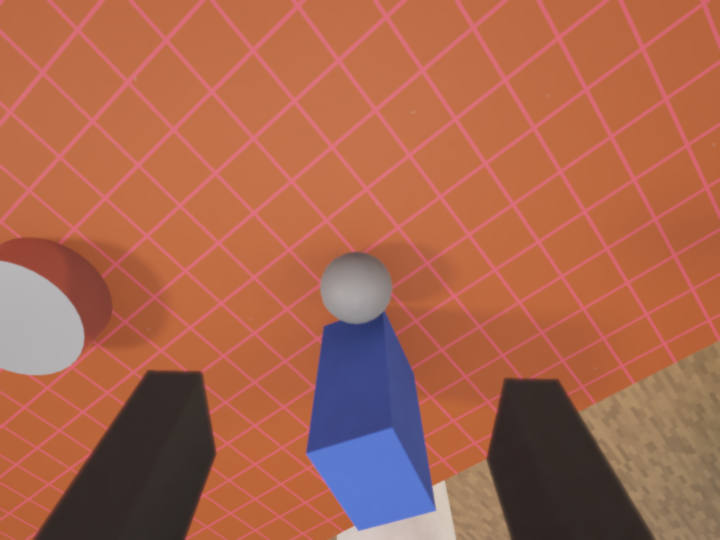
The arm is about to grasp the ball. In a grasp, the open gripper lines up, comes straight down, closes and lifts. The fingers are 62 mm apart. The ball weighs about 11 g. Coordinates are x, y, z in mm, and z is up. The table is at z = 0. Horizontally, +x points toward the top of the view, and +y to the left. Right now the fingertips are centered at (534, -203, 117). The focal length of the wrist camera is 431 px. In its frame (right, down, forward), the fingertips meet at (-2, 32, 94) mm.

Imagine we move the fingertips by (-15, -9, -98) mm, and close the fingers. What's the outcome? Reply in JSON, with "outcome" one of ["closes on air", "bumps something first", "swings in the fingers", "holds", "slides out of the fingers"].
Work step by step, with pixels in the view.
Open fingertips: (307, 272) and (449, 275)
Their height above the table: 18 mm
Way in: clear.
The fingers overlap it by 14 mm from their tips.
Width at the pads: 31 mm
Once gripped, the pads press on it about 10° from head-on.
Weight: about 11 g
Center of mass: (356, 287), 6 mm horizontally from the middle of where it's gripped
The pads can hold that.
Answer: {"outcome": "holds"}
